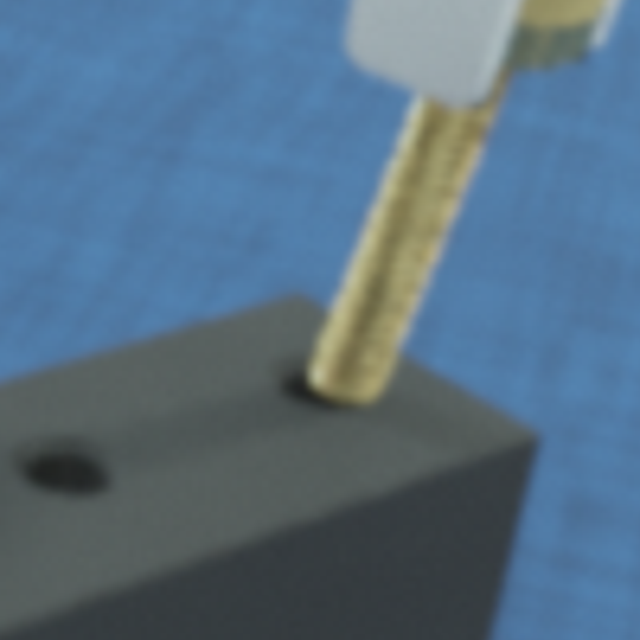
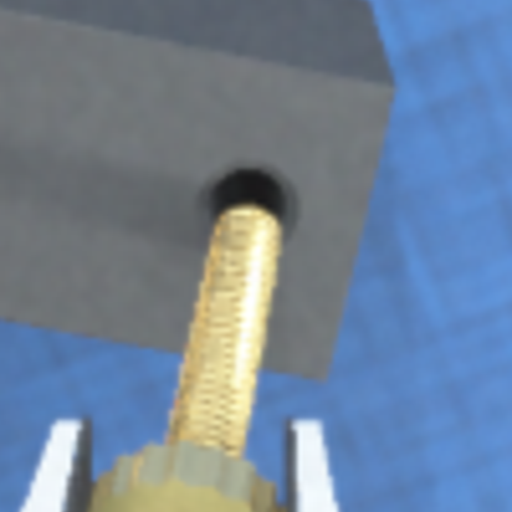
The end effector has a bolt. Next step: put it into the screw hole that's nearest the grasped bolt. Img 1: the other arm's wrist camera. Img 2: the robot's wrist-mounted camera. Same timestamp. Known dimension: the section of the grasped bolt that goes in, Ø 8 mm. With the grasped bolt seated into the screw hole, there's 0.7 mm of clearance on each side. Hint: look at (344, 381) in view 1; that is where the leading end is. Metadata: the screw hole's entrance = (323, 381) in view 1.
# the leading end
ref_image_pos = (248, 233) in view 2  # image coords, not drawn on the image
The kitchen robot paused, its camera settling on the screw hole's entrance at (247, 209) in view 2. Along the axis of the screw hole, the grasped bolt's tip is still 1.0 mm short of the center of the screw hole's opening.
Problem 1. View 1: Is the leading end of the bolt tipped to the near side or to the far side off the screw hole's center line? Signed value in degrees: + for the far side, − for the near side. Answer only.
12

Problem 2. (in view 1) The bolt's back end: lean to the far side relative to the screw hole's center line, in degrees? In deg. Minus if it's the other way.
-12
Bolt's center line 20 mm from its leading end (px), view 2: (227, 334)
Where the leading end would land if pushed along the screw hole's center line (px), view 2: (248, 230)
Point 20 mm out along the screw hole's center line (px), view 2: (246, 271)
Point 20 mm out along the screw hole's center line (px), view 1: (354, 218)
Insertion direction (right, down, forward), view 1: [-0.08, 0.84, 0.53]
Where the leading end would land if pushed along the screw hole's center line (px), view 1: (343, 389)
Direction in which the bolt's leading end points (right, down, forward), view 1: [-0.18, 0.69, 0.71]

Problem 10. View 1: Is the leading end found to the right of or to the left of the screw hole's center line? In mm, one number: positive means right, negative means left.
2.4

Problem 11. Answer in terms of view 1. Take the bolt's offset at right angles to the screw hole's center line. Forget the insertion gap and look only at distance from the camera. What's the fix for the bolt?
Move it away from the camera.
